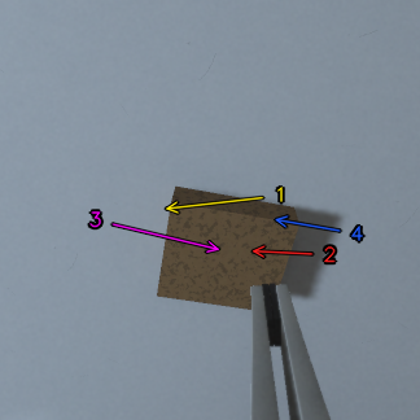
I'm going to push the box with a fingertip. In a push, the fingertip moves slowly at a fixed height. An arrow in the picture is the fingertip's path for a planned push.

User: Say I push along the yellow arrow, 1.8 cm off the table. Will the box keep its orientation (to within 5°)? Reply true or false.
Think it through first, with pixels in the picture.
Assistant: The push goes from [262, 197] to [167, 208].
In the picture, it goes mostly left.
The center of mass is at [225, 251]. Projected to the push's height, it's at [225, 257].
The push's line passes above the center of mass.
Pushing left, above the center of mass, turns it counterclockwise.
Answer: false
